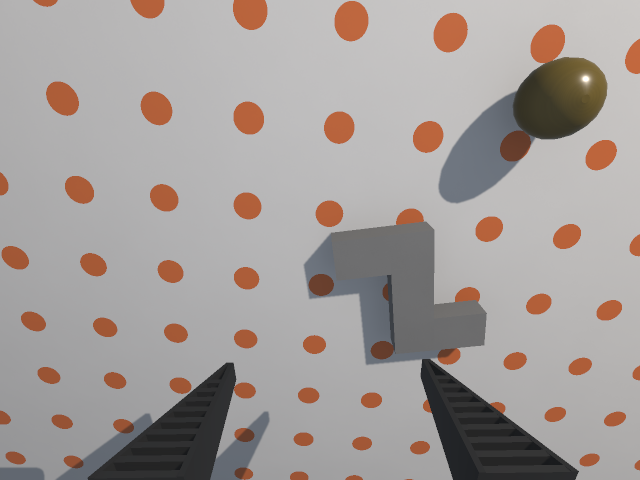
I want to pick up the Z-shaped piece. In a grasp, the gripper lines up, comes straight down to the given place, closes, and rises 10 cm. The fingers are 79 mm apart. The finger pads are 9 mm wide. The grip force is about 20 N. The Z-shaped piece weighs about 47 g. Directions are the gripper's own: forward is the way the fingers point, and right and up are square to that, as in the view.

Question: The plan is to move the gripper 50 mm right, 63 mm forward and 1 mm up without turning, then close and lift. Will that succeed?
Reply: Yes.

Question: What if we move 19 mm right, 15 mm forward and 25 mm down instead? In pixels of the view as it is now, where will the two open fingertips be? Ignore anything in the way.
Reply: (288, 386) and (447, 383)

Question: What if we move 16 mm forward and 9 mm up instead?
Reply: (241, 329) and (412, 326)

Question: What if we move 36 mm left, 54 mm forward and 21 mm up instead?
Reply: (189, 270) and (331, 267)

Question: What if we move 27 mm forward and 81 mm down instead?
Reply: (263, 442) and (395, 440)

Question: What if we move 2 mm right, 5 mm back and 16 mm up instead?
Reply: (231, 350) and (433, 346)

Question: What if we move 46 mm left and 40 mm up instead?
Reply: (102, 291) and (309, 286)

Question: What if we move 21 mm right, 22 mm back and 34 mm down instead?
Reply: (285, 479) and (484, 476)
